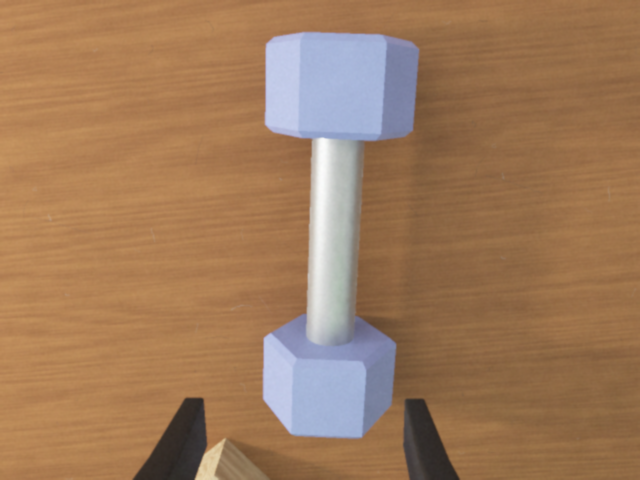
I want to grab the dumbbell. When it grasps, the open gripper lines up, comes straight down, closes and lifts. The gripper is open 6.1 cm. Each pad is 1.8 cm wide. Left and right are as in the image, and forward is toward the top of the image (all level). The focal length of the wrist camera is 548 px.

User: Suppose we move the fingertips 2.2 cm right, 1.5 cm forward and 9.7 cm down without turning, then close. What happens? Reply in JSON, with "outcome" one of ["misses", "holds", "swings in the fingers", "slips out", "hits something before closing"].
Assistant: {"outcome": "slips out"}

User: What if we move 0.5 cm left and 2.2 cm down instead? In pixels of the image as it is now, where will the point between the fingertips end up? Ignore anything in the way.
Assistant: (293, 386)

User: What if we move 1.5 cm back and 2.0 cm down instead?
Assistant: (307, 426)

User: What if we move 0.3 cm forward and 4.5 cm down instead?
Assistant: (311, 349)

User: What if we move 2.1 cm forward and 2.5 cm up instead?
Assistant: (298, 408)

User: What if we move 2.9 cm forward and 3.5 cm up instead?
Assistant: (295, 401)

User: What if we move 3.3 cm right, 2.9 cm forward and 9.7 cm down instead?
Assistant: (385, 246)

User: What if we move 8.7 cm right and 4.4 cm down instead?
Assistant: (539, 359)
